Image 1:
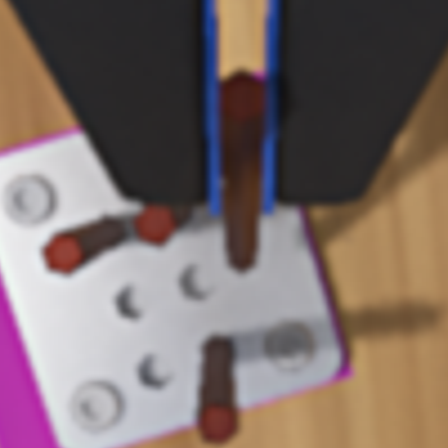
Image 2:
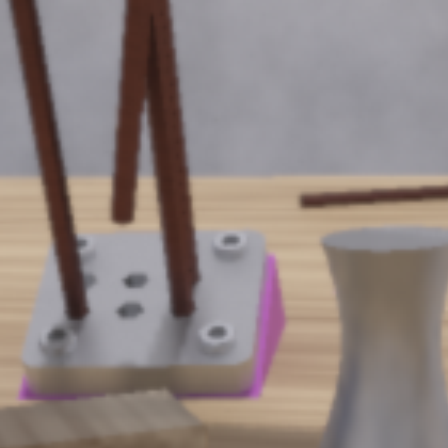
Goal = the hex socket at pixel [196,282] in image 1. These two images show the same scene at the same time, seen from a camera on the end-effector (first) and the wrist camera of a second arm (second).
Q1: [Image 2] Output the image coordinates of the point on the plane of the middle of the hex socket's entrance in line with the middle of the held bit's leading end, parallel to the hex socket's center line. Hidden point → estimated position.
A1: [138, 334]

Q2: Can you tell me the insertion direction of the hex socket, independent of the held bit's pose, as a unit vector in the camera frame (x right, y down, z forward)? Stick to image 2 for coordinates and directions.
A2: [0.10, 0.67, 0.74]

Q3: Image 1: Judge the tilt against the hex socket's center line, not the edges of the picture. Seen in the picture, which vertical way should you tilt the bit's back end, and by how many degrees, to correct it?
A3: Down, 11°

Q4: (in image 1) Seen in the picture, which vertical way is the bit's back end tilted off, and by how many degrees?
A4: Up, 11°

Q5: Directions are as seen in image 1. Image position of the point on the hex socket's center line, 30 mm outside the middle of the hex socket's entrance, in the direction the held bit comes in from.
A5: [192, 298]

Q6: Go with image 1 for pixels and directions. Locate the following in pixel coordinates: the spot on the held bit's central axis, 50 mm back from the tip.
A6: [241, 155]

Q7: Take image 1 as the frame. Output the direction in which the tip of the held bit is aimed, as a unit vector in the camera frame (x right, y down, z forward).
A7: [0.00, 0.02, 1.00]

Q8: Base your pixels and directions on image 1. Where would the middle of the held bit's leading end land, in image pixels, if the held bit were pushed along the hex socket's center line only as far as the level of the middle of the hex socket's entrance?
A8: [239, 249]

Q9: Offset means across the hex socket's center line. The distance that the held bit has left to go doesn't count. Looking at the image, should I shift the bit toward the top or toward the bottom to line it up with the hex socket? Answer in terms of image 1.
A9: Shift it toward the bottom of the image.

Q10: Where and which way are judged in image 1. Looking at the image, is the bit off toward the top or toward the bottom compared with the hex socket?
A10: It's off toward the top of the image.

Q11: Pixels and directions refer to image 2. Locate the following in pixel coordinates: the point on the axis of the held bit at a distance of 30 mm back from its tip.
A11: [135, 35]

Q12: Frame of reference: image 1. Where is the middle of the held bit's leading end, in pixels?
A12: [241, 257]

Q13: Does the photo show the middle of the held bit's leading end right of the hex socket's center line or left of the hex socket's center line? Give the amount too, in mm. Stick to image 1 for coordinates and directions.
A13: right, 5 mm

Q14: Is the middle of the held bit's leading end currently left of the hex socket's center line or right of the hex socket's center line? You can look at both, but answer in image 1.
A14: right

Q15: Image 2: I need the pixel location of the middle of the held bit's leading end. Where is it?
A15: [121, 218]

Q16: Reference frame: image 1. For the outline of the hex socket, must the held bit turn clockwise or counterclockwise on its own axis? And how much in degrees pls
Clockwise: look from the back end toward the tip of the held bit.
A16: Unclear from this view: somewhere between 5 degrees counterclockwise and 36 degrees counterclockwise. A closer look or another angle would help.

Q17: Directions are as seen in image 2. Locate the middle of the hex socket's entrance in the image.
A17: [130, 310]

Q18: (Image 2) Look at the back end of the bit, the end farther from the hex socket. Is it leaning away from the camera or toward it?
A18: Toward it

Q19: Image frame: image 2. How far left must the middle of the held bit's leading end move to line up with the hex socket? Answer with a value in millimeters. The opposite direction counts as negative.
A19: 1

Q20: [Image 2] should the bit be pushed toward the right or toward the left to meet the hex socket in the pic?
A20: toward the left
